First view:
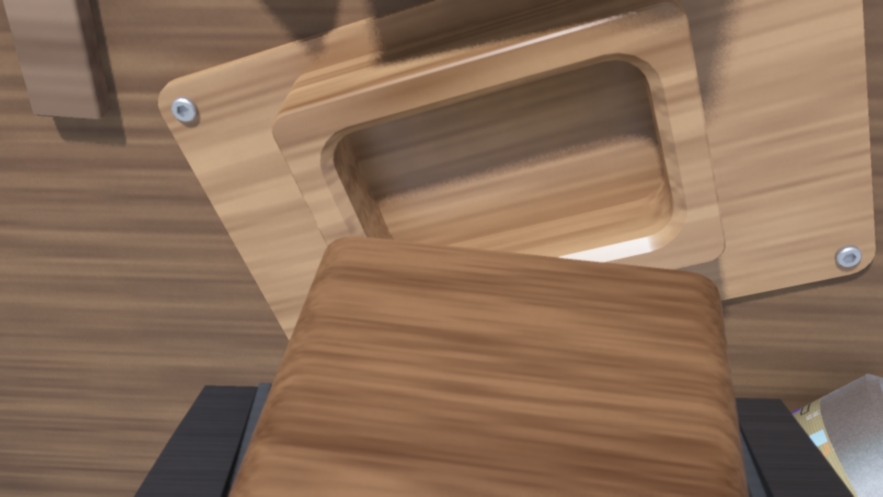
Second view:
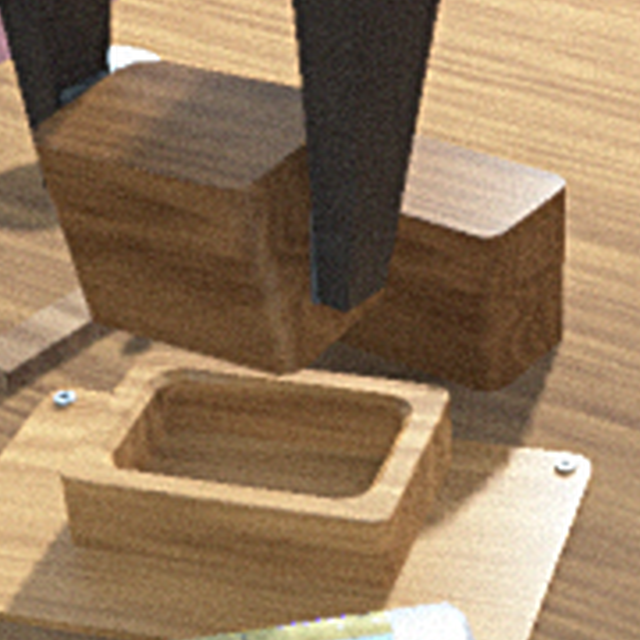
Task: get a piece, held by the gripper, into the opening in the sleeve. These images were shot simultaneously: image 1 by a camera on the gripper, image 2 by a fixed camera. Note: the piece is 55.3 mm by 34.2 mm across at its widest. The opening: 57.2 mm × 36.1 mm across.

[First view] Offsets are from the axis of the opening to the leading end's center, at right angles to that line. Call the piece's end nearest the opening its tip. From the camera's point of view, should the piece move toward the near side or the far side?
Toward the near side.

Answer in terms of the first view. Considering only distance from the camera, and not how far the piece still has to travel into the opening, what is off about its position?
It is too far from the camera

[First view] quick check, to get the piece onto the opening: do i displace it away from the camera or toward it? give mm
toward the camera, 5 mm

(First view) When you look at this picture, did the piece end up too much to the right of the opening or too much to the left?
right

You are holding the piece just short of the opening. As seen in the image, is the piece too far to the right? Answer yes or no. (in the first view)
Yes

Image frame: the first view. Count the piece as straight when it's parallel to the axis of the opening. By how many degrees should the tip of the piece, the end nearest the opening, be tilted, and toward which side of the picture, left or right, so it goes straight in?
5° to the left

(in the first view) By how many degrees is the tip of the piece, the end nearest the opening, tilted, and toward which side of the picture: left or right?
5° to the right

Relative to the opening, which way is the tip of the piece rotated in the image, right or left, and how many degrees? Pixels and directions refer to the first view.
Right, 5 degrees

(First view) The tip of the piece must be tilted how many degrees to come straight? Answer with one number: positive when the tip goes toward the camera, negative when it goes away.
-7°

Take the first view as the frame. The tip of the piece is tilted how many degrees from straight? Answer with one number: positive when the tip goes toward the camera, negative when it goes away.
+7°

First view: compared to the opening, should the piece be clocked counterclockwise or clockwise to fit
counterclockwise

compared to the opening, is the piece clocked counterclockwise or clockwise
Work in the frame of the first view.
clockwise

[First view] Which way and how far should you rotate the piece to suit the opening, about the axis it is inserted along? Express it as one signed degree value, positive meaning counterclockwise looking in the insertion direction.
+20°
